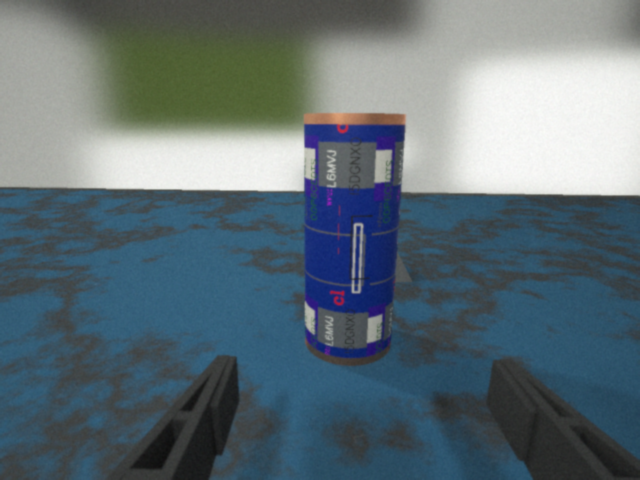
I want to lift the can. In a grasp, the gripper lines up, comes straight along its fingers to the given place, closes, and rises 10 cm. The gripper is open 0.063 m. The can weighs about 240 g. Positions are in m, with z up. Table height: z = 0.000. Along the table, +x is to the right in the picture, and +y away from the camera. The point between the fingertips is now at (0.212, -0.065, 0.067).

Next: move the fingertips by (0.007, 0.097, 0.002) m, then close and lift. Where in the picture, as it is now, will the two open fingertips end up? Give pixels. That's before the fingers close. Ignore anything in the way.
(292, 249) and (420, 250)

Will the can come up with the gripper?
No
